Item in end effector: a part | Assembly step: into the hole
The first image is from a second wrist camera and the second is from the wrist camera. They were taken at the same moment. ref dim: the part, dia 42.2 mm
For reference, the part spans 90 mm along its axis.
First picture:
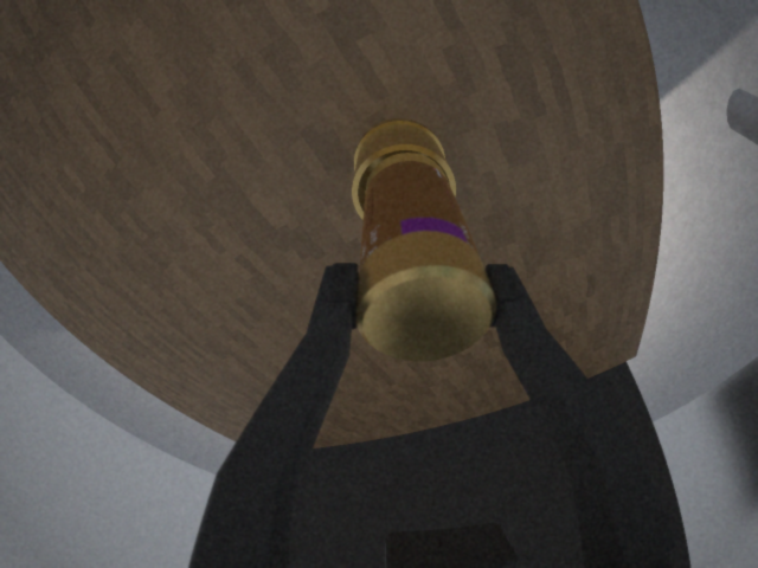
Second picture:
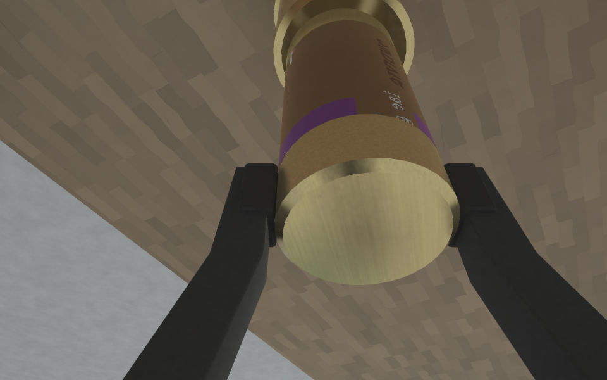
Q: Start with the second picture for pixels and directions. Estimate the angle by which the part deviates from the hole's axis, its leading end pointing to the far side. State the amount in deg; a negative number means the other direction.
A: 0
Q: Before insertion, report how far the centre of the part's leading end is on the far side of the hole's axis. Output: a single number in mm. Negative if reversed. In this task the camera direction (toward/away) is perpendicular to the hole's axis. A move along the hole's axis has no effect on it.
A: 2.2
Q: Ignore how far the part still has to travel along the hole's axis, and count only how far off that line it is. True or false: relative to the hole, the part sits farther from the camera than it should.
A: True
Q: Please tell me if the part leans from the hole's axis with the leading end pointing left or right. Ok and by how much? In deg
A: 0°
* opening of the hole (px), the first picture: [404, 193]
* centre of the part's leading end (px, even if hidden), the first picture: [407, 189]
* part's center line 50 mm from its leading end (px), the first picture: [416, 246]
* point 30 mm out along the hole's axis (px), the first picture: [408, 223]
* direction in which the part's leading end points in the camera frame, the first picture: [0.00, -0.68, 0.74]
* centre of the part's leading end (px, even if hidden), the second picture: [340, 62]
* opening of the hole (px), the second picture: [343, 56]
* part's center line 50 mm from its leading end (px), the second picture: [351, 135]
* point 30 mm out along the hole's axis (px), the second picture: [350, 95]
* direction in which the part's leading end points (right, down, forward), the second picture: [0.00, -0.68, 0.74]
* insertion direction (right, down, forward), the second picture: [0.00, -0.68, 0.74]
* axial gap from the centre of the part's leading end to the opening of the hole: 0.2 mm
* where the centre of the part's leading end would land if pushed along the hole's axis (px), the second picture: [340, 62]
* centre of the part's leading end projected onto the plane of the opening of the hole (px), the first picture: [406, 189]
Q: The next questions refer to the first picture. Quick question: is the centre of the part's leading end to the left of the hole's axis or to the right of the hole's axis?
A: right
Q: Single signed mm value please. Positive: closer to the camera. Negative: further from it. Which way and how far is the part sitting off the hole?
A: 2.2
